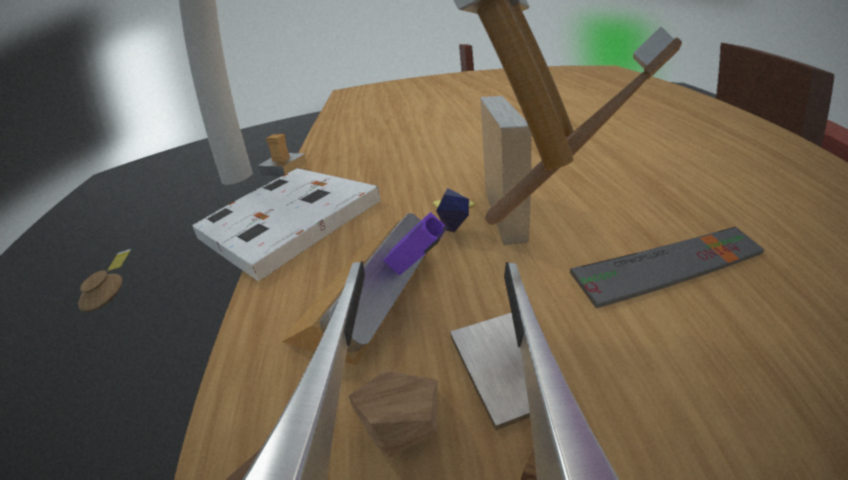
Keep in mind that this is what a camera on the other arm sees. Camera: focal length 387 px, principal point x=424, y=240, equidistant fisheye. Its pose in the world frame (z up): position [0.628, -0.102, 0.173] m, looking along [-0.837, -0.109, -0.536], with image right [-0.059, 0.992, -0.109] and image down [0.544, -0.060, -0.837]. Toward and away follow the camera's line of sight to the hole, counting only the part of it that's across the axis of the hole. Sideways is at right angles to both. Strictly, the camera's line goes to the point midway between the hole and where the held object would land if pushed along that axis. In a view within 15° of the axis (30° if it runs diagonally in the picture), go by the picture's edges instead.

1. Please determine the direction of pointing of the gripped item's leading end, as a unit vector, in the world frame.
[0.00, -0.72, -0.69]
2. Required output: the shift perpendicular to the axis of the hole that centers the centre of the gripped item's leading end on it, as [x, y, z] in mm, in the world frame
[1.5, -13.9, 12.7]
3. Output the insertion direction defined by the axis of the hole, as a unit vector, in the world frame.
[-0.22, -0.67, -0.71]
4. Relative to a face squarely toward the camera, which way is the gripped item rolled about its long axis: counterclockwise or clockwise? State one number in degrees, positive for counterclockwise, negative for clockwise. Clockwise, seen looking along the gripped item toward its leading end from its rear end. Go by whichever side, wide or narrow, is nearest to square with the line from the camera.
-8
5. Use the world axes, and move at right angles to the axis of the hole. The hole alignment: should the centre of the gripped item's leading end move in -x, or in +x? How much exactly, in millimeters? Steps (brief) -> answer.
Move down in the image ≈ -16.5 mm, along [0.40, 0.60, -0.69]
Move away from the camera ≈ -9.1 mm, along [-0.89, 0.44, -0.14]
x: -16.5 × 0.4 + -9.1 × -0.89 = 1.5 mm
Answer: +x, 1.5 mm
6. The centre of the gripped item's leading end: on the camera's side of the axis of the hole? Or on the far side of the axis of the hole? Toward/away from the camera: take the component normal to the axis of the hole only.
far side
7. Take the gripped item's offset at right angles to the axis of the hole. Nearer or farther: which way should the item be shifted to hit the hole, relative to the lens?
Nearer
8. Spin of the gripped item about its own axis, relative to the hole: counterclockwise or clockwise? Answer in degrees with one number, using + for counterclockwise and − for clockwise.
-20
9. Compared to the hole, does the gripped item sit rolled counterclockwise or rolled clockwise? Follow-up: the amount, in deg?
clockwise, 20 deg
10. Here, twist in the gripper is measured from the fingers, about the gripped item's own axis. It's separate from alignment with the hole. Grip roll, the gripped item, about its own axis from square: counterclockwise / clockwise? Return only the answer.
clockwise
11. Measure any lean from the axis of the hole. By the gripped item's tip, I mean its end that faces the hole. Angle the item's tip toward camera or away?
away
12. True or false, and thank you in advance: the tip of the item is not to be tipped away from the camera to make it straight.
False
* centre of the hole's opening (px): x=434, y=226
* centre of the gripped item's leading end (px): x=488, y=221
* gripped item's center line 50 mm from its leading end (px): x=558, y=156
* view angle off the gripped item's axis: 72 deg
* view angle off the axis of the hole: 53 deg
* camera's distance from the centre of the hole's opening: 21.1 cm
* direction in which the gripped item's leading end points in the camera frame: [-0.64, 0.62, 0.45]
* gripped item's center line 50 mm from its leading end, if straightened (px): x=559, y=163
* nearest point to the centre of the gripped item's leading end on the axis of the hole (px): x=461, y=202
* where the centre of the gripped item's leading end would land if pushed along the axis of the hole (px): x=461, y=243
